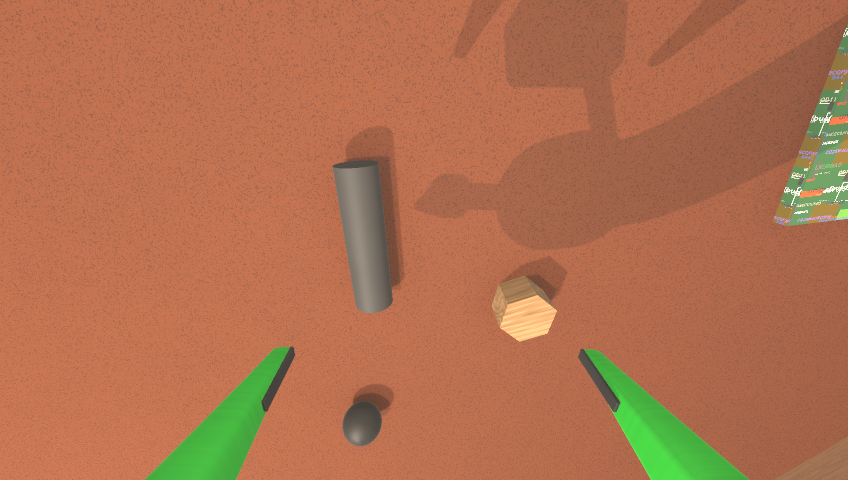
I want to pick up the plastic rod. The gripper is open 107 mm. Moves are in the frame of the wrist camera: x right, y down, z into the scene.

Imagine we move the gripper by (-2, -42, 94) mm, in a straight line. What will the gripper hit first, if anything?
Nothing

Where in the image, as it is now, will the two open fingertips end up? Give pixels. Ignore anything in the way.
(351, 238) and (505, 241)

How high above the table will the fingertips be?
40 mm

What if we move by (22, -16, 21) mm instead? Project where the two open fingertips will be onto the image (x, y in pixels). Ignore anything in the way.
(364, 297) and (602, 300)

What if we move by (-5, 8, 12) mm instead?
(295, 358) and (553, 360)

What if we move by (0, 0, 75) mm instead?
(347, 305) and (517, 307)
